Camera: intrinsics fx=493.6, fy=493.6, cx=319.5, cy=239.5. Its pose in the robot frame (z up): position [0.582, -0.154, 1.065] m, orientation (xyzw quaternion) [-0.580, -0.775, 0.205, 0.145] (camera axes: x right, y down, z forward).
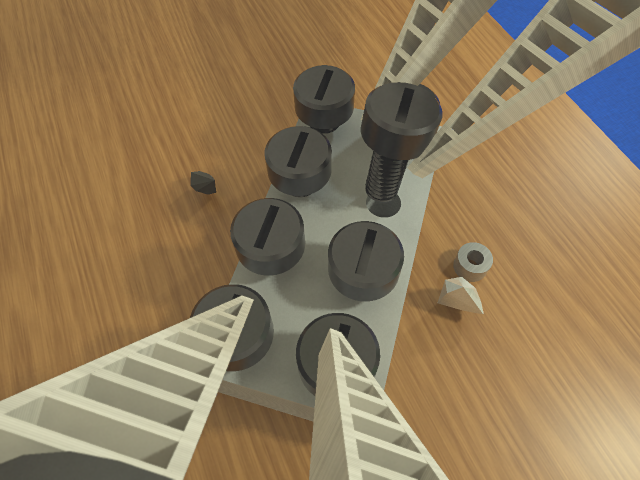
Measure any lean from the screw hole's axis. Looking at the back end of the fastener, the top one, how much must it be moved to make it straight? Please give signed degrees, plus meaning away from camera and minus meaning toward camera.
-6°
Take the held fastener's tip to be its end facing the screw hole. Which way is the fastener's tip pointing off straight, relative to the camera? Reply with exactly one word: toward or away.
toward
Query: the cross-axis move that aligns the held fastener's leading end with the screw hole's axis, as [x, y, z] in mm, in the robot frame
[2.9, 2.9, 0.0]
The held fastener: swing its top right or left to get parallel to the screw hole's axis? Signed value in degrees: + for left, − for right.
4
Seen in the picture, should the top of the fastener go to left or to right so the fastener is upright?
left
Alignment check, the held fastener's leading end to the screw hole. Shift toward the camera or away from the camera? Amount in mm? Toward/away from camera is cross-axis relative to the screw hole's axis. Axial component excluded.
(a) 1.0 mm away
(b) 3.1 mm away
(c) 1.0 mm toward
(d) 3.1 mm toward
d
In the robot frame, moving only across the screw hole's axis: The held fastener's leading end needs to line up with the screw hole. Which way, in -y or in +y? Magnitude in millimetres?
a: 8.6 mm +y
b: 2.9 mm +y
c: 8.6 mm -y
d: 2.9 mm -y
b
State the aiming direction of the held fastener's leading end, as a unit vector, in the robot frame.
[0.12, -0.06, -0.99]
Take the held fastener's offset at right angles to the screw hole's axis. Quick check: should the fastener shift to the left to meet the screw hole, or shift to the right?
It should shift to the right.
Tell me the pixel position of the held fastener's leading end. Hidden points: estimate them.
(381, 190)
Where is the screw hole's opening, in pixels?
(383, 202)
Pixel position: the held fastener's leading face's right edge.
(396, 193)
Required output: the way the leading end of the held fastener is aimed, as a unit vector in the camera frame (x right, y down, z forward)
[-0.08, 0.56, 0.82]
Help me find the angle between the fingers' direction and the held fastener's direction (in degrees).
42°
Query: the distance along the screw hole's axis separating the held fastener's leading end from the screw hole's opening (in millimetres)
7.7 mm
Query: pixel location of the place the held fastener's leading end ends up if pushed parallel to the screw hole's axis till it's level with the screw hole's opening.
(379, 197)
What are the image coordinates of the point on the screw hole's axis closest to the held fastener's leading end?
(384, 195)
